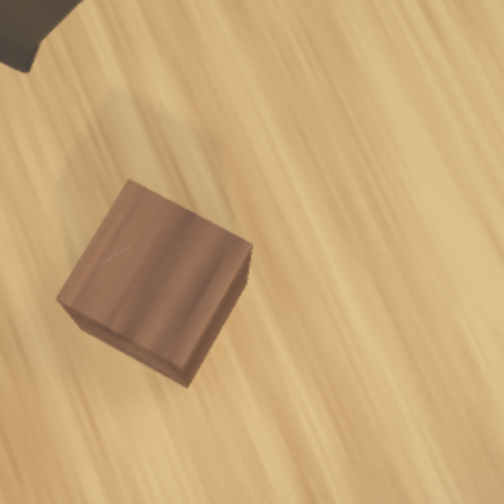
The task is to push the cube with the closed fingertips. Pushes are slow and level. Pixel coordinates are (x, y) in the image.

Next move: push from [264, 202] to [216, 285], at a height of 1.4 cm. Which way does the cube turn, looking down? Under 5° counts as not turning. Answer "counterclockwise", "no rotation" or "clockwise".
clockwise
